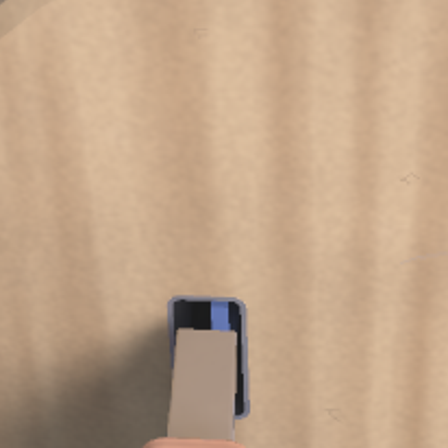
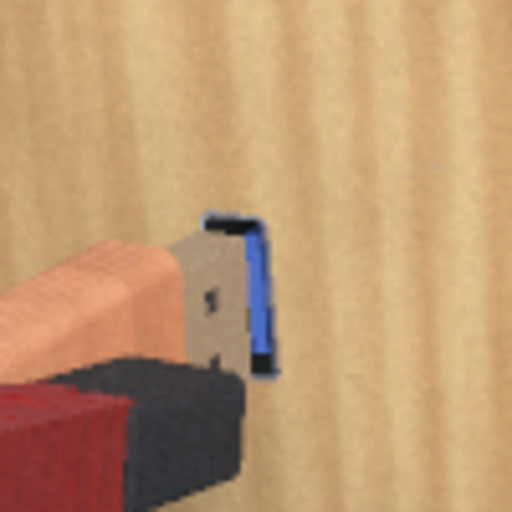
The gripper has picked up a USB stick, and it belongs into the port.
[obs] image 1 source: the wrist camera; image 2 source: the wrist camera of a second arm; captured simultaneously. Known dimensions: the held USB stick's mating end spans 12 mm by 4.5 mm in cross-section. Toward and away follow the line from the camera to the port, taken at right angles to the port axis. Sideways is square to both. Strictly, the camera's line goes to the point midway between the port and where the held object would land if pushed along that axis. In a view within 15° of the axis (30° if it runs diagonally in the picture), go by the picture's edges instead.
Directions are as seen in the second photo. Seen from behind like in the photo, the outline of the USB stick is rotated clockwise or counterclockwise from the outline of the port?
clockwise
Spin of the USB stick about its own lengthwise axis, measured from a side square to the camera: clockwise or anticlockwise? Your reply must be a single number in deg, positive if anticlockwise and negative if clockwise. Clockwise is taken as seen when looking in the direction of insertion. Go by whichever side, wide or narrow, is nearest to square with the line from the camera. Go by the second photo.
-35
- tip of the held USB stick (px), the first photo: [206, 383]
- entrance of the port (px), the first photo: [209, 358]
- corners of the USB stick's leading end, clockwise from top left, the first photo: [177, 326], [236, 328], [234, 438], [177, 436]
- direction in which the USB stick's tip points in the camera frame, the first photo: [0.04, -0.48, 0.87]
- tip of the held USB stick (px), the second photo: [224, 307]
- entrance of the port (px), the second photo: [240, 297]
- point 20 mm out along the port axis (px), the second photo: [96, 386]
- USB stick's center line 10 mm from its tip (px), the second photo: [157, 349]
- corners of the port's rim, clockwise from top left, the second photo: [204, 215], [263, 221], [276, 377], [218, 370]
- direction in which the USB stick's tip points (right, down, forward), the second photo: [0.43, -0.35, 0.83]
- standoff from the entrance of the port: 2 mm
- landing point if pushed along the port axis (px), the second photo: [240, 297]
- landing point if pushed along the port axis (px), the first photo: [209, 359]
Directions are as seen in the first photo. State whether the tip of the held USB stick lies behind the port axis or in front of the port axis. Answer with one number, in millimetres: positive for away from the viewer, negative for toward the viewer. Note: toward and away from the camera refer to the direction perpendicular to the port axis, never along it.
0
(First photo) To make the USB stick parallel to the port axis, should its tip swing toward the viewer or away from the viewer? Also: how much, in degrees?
1 degree toward
